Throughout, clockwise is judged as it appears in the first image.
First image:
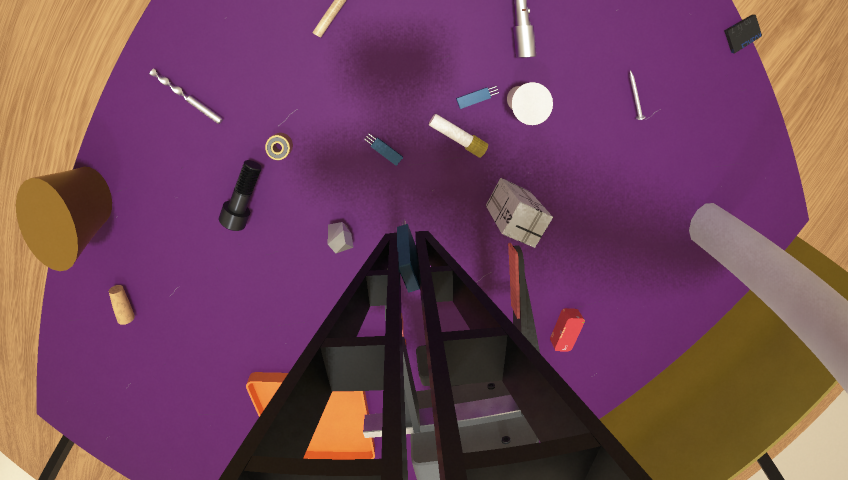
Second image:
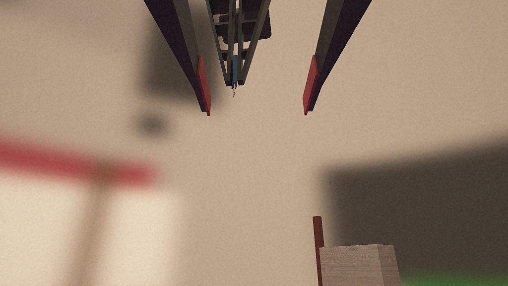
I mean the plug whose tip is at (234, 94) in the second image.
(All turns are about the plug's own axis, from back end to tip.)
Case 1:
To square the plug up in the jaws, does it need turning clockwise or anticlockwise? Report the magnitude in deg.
clockwise, 16°
